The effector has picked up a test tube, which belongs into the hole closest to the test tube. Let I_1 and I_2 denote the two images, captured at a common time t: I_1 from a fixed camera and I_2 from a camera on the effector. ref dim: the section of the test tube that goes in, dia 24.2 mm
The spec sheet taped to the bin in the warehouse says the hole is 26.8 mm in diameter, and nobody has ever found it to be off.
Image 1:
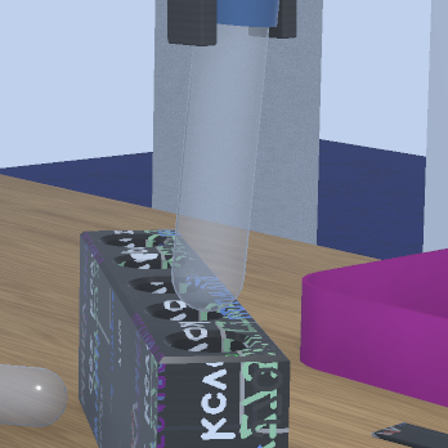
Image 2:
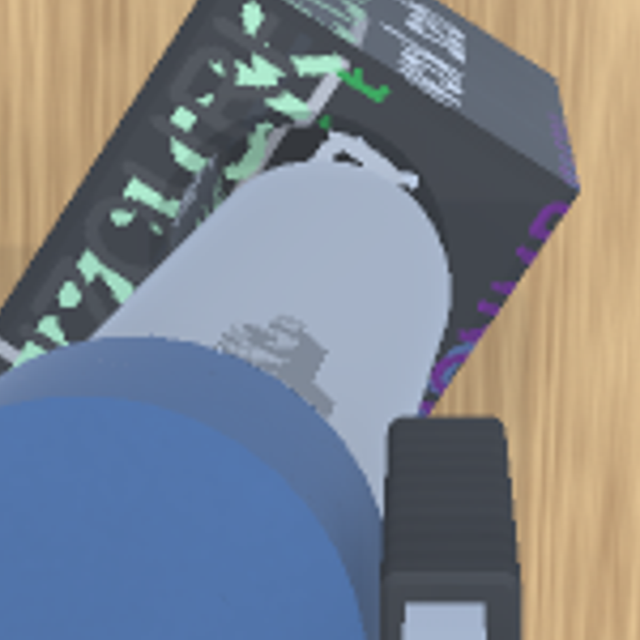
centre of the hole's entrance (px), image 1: (209, 340)
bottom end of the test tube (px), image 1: (204, 310)
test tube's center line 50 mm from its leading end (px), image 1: (218, 161)
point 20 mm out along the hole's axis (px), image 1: (210, 282)
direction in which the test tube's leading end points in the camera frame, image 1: [-0.09, 0.99, 0.12]
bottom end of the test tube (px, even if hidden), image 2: (335, 265)
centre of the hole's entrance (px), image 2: (298, 257)
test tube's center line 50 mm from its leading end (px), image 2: (259, 389)
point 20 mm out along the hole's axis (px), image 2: (283, 307)
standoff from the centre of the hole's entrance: 11.5 mm
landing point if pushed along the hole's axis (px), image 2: (341, 238)
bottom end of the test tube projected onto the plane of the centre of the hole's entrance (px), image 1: (203, 344)
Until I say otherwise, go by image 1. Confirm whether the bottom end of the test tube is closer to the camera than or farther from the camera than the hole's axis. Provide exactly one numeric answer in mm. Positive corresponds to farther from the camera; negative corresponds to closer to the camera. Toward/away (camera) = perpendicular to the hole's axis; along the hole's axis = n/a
-4.6
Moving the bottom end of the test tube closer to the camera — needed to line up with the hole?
no
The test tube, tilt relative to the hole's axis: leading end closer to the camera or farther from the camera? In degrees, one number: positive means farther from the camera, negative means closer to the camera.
-0.4
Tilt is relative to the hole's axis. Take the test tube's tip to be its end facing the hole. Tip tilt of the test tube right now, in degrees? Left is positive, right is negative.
+4.3°
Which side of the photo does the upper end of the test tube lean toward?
The right.
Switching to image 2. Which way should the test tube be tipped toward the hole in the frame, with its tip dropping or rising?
rising
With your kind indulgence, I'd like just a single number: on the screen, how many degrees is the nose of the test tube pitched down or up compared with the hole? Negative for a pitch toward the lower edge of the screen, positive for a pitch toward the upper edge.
-2.7°
